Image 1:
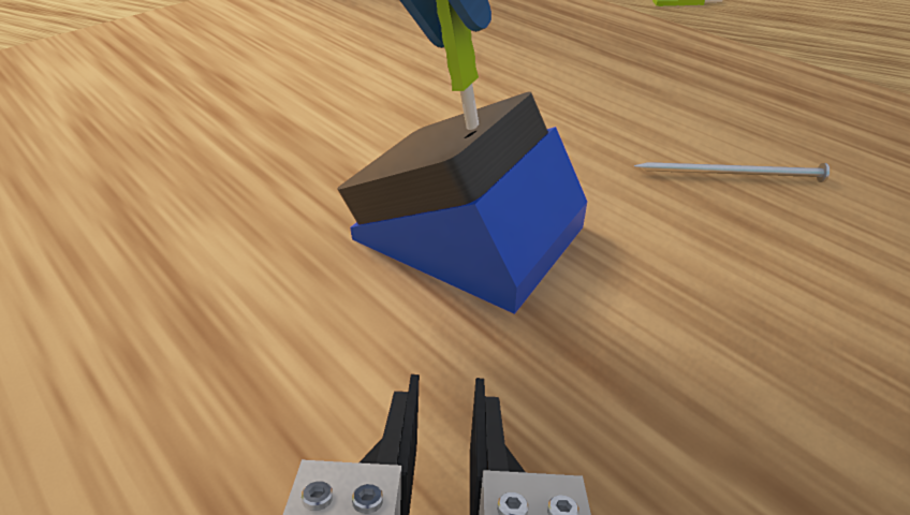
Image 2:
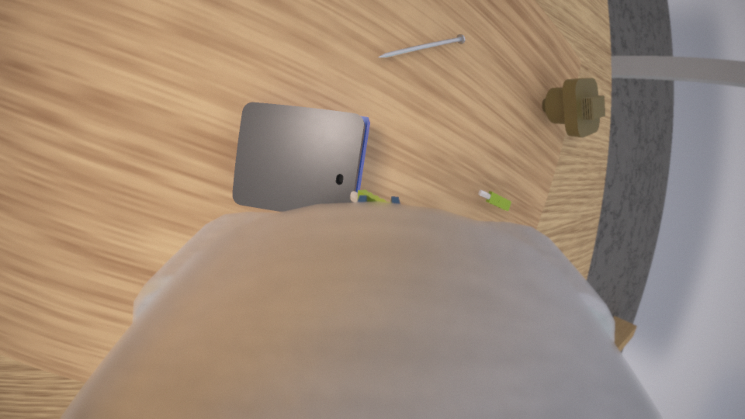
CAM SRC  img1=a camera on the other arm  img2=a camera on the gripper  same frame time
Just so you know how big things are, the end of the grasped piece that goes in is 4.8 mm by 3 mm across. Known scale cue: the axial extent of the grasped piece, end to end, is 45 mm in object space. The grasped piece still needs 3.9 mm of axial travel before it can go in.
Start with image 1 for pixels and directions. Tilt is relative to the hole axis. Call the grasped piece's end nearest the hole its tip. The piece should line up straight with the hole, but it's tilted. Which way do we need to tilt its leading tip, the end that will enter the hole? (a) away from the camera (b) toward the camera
b
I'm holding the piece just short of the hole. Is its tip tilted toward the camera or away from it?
Away from the camera.
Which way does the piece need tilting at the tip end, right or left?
Right
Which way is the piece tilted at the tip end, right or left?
Left
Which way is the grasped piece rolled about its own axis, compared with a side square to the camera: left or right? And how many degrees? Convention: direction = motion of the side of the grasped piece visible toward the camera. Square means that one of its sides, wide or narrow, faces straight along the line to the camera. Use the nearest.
Can't tell exactly from this view: probably between 56° left and 25° left. A closer look or another angle would help.
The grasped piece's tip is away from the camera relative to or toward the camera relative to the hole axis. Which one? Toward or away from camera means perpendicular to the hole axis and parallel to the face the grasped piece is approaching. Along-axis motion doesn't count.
Toward
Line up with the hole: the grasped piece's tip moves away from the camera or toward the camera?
Away
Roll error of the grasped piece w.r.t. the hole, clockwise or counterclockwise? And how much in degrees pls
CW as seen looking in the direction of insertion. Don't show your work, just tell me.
Counterclockwise, 7°
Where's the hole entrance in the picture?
(470, 134)
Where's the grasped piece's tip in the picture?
(472, 126)
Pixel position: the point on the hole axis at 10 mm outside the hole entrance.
(456, 105)
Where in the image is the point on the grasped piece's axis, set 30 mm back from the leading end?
(455, 24)
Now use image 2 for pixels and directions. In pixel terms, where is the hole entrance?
(339, 179)
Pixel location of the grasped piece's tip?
(353, 196)
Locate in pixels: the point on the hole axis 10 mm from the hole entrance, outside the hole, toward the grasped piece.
(336, 180)
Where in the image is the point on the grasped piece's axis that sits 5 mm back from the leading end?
(356, 198)
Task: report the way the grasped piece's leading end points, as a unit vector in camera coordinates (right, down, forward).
[-0.32, -0.21, 0.92]
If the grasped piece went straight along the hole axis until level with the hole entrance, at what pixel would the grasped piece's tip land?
(354, 195)
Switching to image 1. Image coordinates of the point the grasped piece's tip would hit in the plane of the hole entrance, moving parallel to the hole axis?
(478, 138)
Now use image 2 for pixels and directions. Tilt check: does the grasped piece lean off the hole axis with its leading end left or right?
Left
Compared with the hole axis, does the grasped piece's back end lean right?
Yes
